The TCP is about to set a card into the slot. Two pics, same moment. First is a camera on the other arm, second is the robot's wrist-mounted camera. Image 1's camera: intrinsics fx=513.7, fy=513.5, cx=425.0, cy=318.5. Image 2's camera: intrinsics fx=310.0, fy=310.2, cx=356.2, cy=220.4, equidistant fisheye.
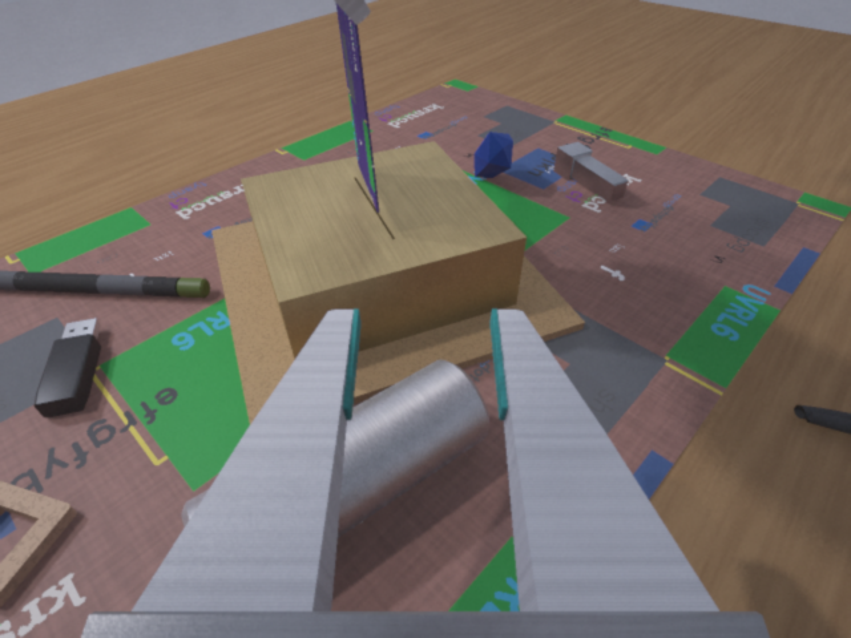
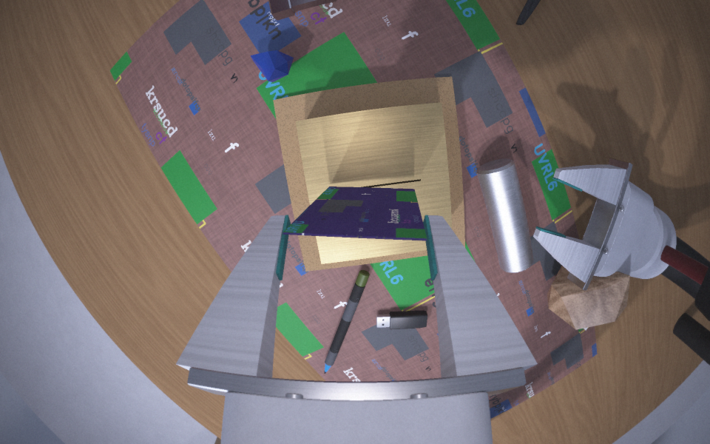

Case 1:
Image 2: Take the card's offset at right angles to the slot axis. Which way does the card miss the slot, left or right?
left
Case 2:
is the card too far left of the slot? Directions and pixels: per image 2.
yes
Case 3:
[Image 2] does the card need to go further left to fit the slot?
no
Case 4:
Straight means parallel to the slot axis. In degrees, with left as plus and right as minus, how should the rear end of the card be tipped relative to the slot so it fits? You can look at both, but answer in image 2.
-7°
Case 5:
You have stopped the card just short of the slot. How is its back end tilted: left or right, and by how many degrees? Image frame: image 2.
Left, 7°
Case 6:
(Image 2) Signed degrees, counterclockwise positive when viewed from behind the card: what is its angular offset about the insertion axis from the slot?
-8
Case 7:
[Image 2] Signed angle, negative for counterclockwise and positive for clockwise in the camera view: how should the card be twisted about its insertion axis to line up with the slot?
-8°
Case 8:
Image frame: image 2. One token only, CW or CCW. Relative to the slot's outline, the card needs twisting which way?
CCW
